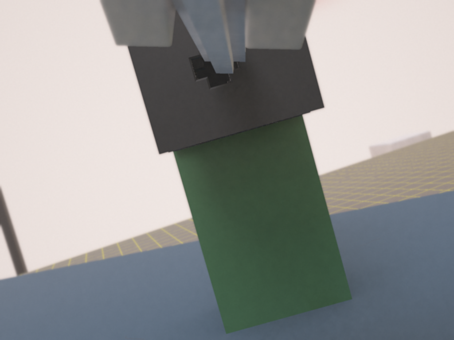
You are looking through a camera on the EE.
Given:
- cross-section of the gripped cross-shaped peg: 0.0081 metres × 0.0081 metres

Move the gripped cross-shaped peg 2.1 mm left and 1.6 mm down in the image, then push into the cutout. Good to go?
No. Swing the gripped cross-shaped peg's tail end 3° right, pivoting on its tip. Roll it 17° counterclockwise, as seen from its tail end. Then make that move, and push it straight in.
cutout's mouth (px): (214, 63)
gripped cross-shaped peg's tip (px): (225, 52)
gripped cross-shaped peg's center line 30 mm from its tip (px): (214, 7)

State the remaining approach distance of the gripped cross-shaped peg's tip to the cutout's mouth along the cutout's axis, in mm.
Unclear when looking along the axis: roughly 0 to 9 mm. A side view would settle it.
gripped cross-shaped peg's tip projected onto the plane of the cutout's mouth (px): (225, 55)
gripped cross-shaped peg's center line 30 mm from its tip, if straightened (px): (225, 4)
